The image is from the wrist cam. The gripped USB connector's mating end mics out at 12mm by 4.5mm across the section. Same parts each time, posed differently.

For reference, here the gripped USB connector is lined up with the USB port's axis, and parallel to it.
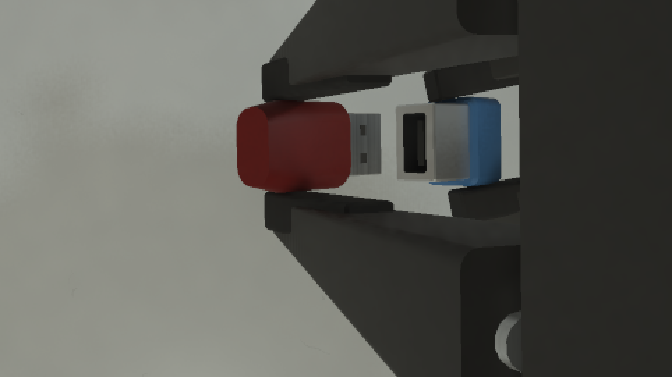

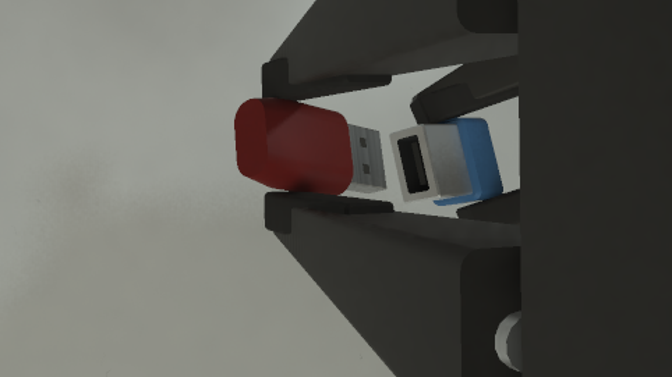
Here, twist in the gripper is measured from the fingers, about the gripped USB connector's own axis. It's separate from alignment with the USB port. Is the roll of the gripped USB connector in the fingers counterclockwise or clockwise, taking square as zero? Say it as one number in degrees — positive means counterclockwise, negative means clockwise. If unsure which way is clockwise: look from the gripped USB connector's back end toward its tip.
14
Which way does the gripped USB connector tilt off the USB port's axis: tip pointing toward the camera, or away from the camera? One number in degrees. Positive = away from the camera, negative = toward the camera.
-1

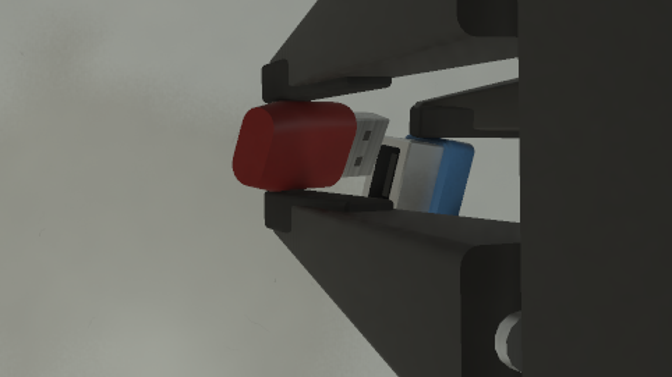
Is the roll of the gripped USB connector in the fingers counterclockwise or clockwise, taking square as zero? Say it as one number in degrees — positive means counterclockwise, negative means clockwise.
-22
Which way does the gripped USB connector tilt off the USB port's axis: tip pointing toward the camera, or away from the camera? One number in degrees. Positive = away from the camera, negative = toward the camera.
0

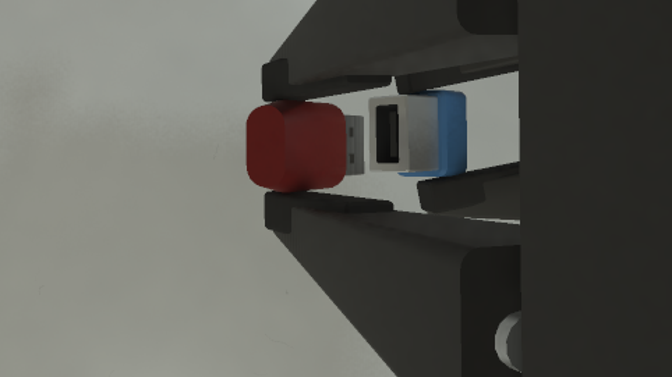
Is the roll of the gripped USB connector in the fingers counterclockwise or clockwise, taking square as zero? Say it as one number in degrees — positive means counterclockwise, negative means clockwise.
0
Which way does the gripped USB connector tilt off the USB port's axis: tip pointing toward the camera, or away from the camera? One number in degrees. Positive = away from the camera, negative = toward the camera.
7

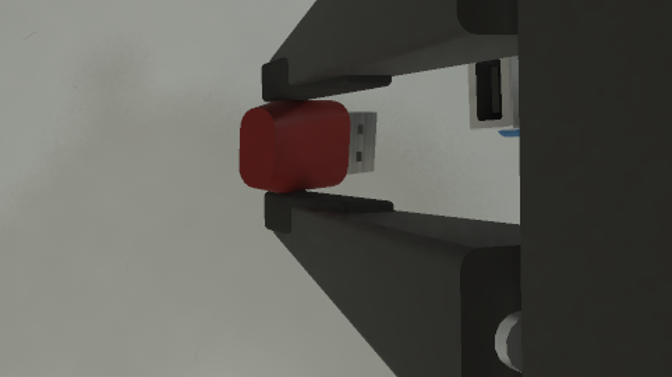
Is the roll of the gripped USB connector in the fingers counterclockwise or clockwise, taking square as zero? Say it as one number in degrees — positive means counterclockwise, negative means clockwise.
-6
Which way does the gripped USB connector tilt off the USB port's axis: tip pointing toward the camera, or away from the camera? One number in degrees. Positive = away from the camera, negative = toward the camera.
6

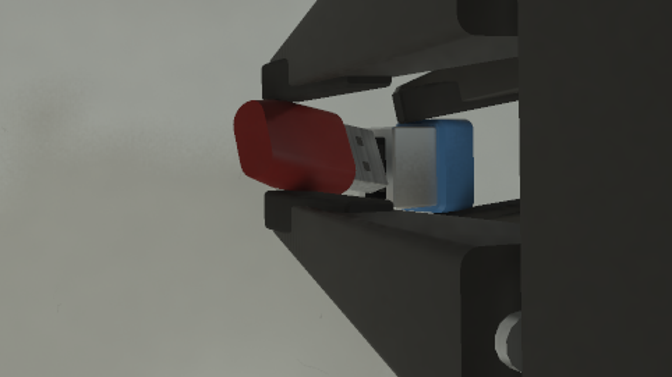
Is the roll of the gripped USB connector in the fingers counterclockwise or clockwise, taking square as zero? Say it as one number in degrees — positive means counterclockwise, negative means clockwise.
23
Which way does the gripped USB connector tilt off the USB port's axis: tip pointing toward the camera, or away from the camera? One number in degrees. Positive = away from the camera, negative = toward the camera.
4

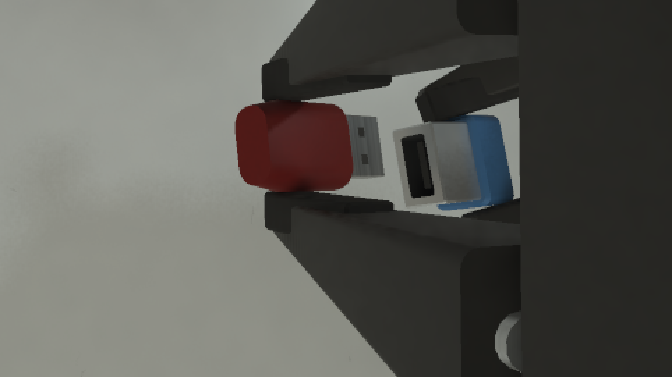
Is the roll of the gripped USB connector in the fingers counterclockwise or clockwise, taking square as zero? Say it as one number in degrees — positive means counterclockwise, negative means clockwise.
9
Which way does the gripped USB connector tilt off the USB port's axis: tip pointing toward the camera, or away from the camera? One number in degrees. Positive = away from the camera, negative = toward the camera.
0

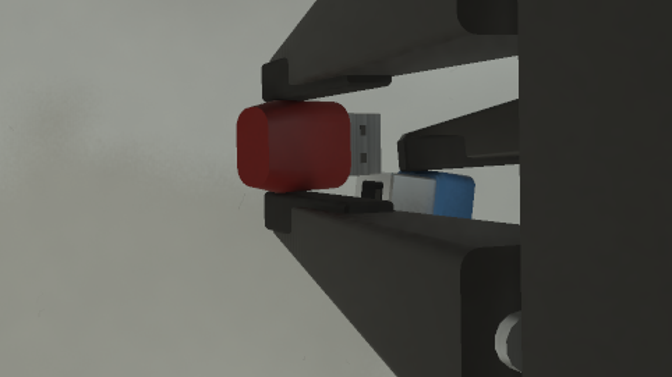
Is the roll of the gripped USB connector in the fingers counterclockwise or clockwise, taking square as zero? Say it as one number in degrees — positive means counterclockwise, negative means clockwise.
0
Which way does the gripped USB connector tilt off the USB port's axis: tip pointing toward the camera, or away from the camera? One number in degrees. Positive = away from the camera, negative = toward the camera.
6
